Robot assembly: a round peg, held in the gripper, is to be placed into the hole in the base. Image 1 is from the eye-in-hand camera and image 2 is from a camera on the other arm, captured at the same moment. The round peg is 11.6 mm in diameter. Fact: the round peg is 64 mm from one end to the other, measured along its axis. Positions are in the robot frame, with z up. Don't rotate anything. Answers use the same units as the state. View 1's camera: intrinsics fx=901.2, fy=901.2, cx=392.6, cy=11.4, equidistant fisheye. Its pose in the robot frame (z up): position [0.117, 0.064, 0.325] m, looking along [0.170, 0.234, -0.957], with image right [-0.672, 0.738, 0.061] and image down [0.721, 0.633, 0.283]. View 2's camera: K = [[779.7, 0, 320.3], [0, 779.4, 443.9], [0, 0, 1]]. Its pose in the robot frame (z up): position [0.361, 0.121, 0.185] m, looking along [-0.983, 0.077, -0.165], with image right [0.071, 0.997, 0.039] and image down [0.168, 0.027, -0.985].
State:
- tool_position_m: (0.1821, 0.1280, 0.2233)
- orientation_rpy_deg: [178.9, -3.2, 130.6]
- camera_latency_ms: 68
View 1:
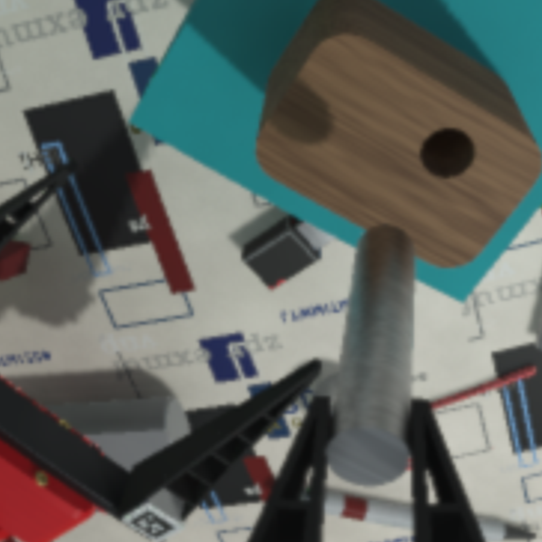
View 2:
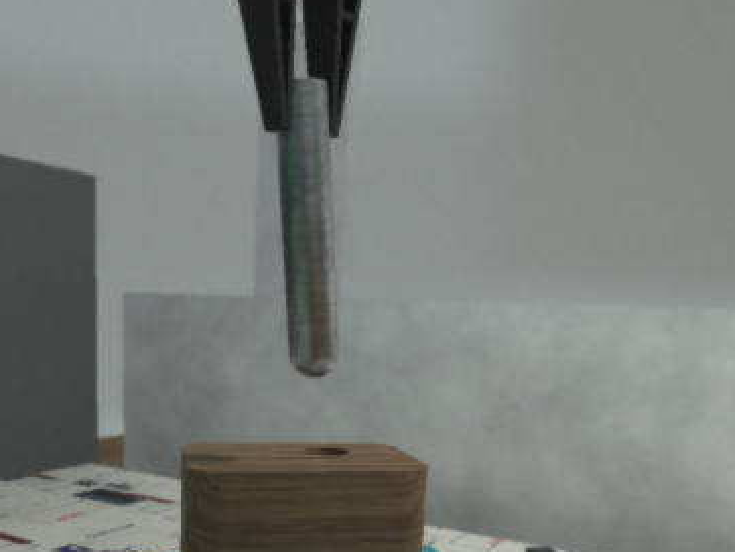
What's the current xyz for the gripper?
(0.1821, 0.1280, 0.2233)

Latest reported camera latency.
68 ms

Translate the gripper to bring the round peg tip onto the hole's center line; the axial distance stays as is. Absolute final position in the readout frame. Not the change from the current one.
(0.1657, 0.1325, 0.2233)
